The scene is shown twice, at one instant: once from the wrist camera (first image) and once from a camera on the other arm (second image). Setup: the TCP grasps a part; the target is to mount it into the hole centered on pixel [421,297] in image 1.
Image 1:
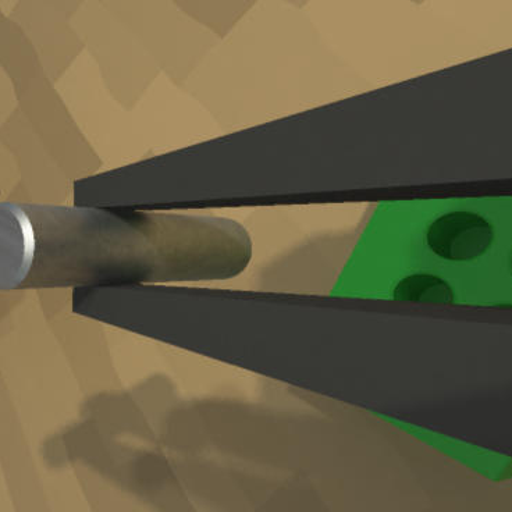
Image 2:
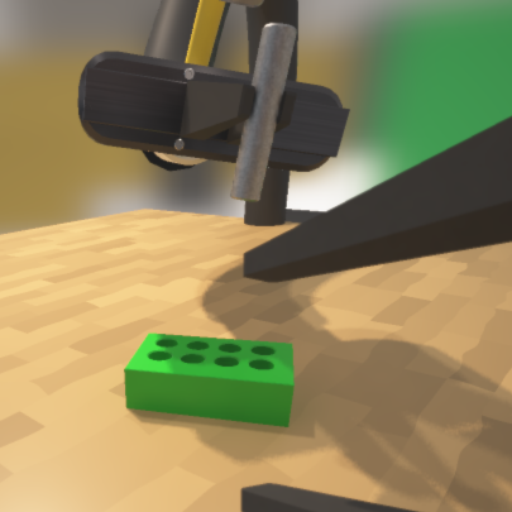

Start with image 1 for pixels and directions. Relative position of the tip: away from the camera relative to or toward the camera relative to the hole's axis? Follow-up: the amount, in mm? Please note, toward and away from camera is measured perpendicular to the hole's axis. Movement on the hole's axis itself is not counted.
Away, 9.8 mm
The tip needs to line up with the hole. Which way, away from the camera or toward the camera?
Toward
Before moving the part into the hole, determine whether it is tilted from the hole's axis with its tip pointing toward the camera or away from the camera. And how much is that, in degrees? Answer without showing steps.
Away, 2.9°
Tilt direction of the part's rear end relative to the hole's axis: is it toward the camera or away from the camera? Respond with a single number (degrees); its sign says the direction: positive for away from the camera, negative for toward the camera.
-2.9
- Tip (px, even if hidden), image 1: (222, 248)
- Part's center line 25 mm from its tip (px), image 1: (142, 247)
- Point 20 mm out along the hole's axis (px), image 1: (393, 287)
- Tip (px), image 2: (244, 199)
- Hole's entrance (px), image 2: (226, 360)
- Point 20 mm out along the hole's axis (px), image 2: (228, 322)
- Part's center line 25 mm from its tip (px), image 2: (258, 129)
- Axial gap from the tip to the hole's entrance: 76.2 mm
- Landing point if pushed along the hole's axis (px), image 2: (232, 369)
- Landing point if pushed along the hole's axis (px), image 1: (372, 294)
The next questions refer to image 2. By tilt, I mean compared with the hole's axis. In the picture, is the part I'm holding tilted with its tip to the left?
Yes
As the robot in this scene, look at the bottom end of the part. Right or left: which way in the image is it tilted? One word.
left
